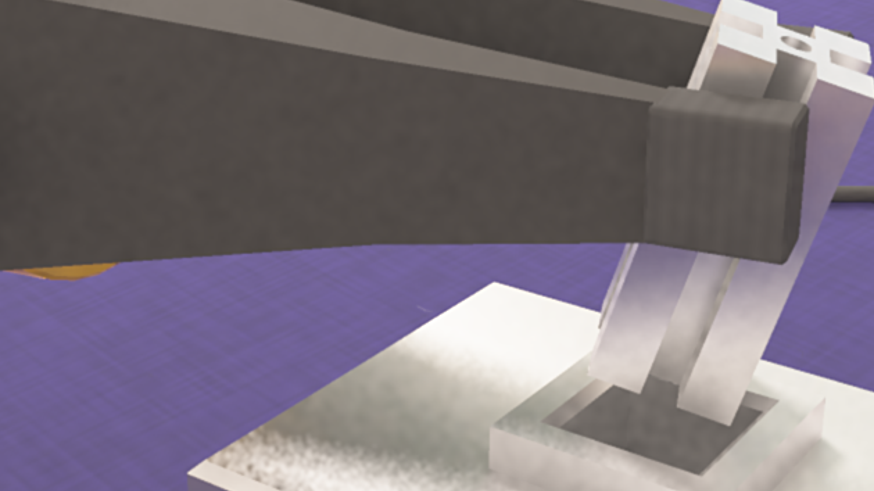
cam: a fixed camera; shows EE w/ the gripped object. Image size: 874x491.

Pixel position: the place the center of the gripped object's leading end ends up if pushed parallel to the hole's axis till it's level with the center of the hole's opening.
[662, 390]

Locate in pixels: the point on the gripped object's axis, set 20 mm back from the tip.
[714, 240]

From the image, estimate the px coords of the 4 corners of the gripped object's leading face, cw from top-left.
[603, 303], [734, 350], [729, 426], [587, 375]

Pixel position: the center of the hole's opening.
[661, 410]

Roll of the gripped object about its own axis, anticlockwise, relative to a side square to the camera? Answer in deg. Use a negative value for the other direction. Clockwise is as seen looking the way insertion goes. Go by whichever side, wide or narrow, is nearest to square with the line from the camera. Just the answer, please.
7.4

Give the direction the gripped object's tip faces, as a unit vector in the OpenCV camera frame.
[-0.30, 0.86, 0.41]

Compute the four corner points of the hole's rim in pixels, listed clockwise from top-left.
[555, 420], [631, 361], [764, 401], [696, 467]

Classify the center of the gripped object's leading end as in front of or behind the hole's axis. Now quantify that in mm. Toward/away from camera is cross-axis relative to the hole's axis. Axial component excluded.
behind, 5.8 mm

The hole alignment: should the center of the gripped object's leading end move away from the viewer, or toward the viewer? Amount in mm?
toward, 5.8 mm

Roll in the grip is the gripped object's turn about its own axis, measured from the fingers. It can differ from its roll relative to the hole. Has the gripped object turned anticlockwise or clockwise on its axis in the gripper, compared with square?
anticlockwise

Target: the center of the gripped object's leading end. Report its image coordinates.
[663, 362]

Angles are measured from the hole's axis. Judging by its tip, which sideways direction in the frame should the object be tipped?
Right

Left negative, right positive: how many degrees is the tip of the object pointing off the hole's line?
-16.5°

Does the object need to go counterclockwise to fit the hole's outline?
No

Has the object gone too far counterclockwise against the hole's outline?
Yes

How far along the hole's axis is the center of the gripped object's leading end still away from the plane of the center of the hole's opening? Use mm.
4.4 mm

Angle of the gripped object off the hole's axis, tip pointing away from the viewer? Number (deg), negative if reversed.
4.2

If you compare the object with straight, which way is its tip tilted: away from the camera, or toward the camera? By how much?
Away from the camera, 4.2 degrees

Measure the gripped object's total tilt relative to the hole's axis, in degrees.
17.0°
